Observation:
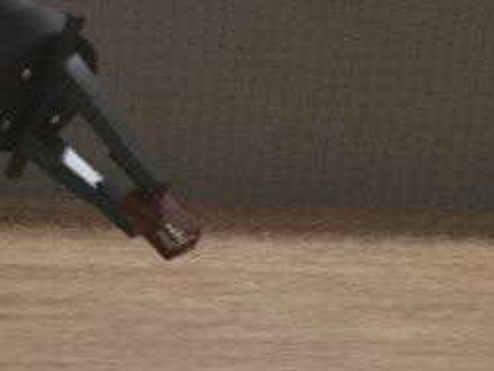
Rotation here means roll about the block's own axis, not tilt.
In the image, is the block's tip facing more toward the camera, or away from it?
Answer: toward

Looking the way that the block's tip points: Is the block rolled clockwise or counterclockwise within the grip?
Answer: clockwise
